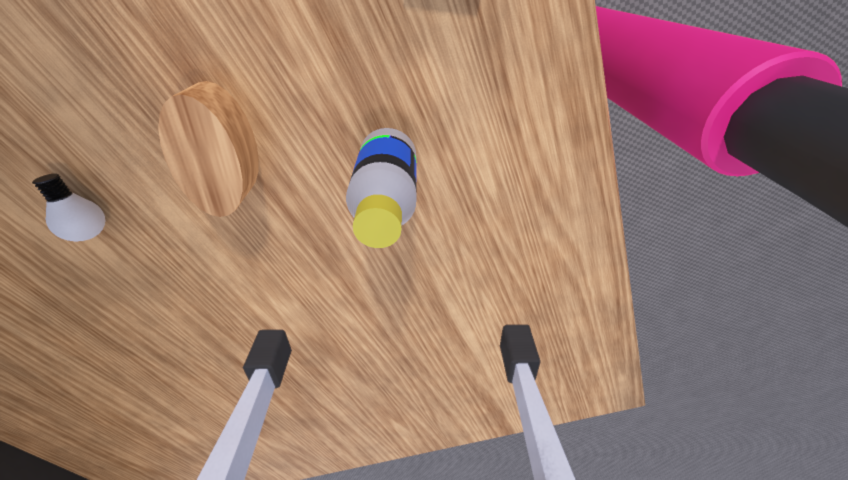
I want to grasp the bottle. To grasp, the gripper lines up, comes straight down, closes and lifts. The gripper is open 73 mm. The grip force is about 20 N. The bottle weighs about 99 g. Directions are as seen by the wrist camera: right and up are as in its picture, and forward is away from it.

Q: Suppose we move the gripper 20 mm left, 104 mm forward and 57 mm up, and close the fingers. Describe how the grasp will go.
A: It's held firmly, and lifts cleanly.

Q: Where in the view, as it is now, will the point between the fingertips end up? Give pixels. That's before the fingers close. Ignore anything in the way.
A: [376, 203]

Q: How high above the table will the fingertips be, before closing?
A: 81 mm

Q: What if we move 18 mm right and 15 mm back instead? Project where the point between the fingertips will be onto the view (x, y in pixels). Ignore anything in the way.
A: [450, 351]

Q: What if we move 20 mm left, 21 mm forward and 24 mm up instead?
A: [349, 265]

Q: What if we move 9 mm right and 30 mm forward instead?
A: [422, 319]

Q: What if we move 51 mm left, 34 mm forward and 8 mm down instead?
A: [285, 336]

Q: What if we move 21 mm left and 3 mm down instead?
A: [335, 345]

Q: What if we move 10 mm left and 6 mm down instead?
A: [366, 356]

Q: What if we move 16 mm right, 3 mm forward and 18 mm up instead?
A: [441, 283]

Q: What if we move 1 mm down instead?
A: [395, 341]
